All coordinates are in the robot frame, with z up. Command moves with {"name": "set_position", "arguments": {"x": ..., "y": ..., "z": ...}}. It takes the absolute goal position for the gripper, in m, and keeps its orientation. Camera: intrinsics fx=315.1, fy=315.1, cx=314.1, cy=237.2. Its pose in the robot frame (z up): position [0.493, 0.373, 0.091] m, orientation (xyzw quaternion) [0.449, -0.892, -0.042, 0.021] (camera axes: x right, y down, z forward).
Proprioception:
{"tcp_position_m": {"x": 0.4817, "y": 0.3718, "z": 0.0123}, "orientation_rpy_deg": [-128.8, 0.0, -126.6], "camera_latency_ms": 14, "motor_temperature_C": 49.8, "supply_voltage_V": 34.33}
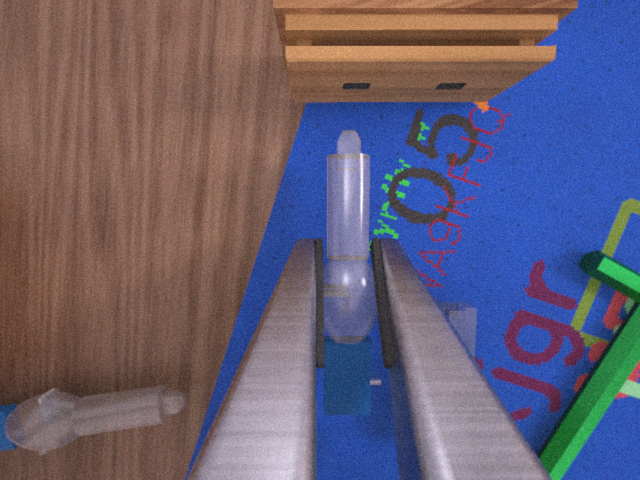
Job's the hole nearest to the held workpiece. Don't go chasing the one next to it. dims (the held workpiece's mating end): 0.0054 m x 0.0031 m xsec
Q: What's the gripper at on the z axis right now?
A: 0.0123

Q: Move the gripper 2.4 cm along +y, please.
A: {"name": "set_position", "arguments": {"x": 0.4817, "y": 0.3958, "z": 0.0123}}
